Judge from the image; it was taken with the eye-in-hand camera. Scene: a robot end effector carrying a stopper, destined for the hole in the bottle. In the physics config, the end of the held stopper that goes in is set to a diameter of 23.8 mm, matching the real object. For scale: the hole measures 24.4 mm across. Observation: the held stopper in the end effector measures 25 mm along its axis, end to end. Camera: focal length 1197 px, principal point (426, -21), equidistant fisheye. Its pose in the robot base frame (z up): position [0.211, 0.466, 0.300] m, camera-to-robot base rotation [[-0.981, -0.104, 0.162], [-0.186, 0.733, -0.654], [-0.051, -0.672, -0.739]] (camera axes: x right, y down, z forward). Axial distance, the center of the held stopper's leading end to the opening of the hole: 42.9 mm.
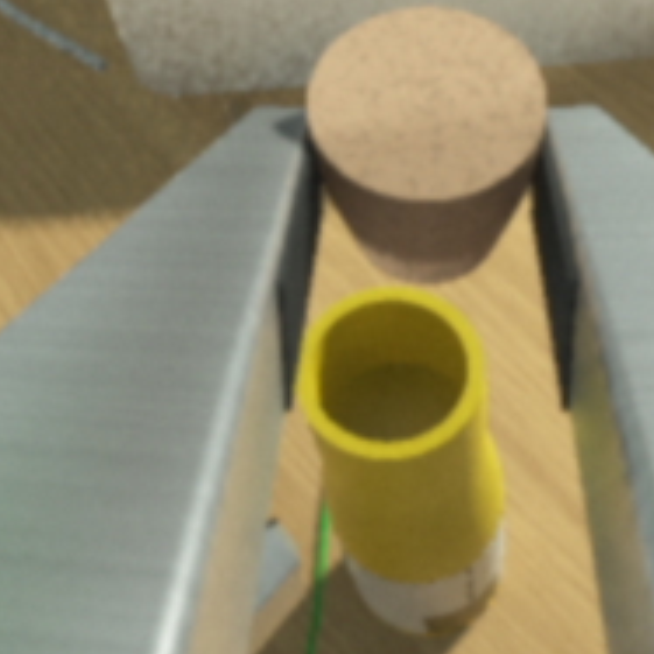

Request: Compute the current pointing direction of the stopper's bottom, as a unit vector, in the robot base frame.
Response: [0.05, 0.01, -1.00]
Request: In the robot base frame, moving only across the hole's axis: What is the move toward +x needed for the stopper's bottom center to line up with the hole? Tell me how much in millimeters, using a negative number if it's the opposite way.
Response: 7.6
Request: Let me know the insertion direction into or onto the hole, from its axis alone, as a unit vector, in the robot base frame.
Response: [0.00, 0.00, -1.00]
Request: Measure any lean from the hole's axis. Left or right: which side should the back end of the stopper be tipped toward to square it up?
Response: Left
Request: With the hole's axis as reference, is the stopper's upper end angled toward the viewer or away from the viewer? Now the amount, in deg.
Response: Toward, 0.5°
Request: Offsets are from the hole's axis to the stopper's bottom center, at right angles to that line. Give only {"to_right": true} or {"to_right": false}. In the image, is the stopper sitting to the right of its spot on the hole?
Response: {"to_right": true}
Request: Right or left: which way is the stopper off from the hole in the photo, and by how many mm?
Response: Right, 8.0 mm
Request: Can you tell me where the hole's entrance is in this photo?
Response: (388, 369)
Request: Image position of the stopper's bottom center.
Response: (426, 219)
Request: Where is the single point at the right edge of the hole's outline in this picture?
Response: (467, 357)
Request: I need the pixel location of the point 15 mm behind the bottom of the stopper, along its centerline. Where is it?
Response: (426, 151)
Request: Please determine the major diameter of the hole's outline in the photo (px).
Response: 160 px
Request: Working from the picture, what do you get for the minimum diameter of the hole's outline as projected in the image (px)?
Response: 143 px
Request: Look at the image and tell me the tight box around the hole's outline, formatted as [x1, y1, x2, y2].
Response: [309, 299, 468, 443]
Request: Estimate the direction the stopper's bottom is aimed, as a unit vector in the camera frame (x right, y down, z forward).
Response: [0.00, 0.67, 0.74]
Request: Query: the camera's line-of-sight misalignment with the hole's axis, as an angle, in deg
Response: 24.0°
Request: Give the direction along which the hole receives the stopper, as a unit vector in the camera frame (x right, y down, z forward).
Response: [0.05, 0.67, 0.74]
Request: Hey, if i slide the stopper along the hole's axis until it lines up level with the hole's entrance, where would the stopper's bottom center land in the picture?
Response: (441, 361)
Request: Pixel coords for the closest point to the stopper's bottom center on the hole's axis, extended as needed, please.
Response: (361, 229)
